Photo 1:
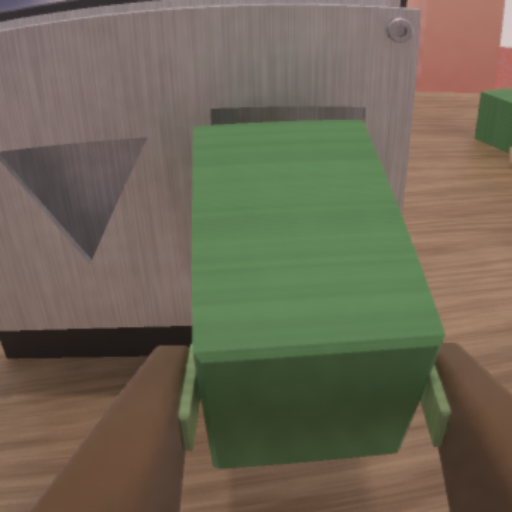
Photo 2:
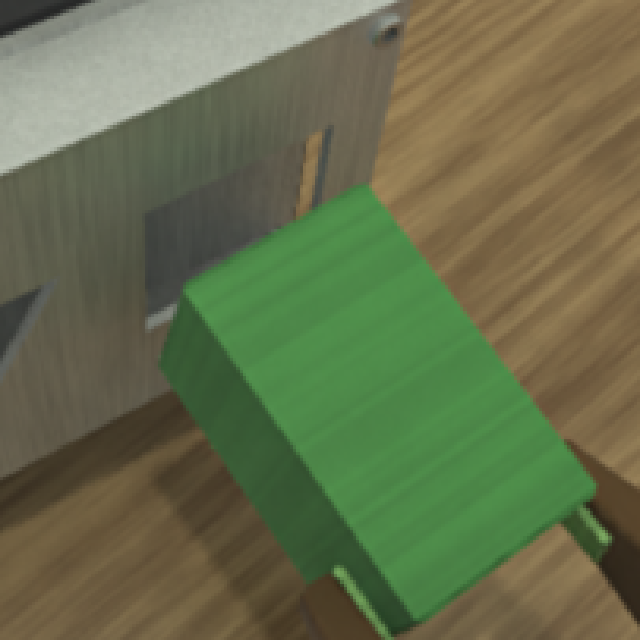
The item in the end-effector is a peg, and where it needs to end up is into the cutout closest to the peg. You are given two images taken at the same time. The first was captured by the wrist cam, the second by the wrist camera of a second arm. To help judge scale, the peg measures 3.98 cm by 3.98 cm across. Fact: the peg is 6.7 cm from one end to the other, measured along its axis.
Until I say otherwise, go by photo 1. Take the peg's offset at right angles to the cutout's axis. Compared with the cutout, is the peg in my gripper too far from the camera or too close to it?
It's too close to the camera.
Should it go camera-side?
No.
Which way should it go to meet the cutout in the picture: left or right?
Right
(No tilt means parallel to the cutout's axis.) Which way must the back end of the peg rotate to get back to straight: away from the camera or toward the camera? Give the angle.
Toward the camera, 13°
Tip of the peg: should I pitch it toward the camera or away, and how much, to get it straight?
Away, 13°
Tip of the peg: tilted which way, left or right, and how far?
2° to the left
